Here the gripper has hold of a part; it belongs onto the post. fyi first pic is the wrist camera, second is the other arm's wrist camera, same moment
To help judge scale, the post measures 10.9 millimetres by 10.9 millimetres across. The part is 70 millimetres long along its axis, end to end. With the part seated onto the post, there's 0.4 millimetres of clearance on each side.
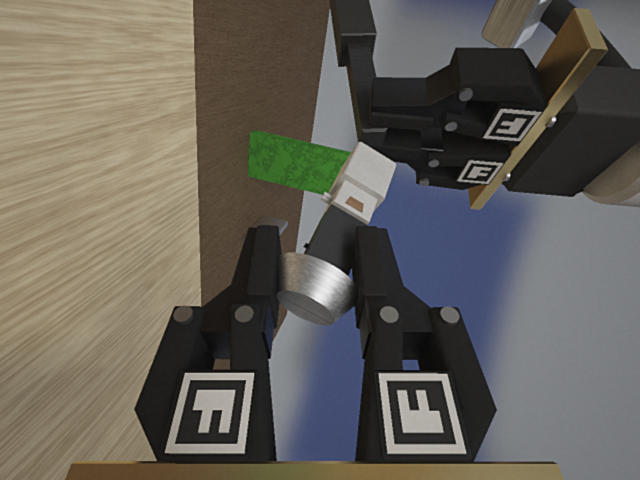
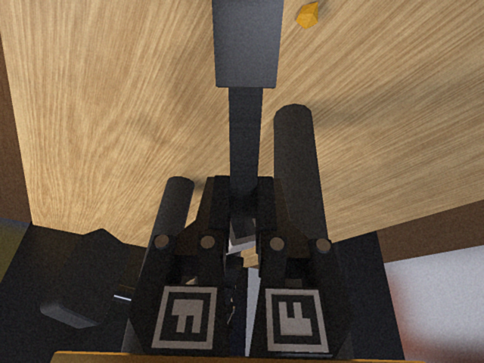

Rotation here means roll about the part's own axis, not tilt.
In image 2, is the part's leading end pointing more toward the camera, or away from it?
toward
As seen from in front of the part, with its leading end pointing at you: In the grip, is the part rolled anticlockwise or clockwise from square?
anticlockwise
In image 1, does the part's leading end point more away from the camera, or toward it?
away
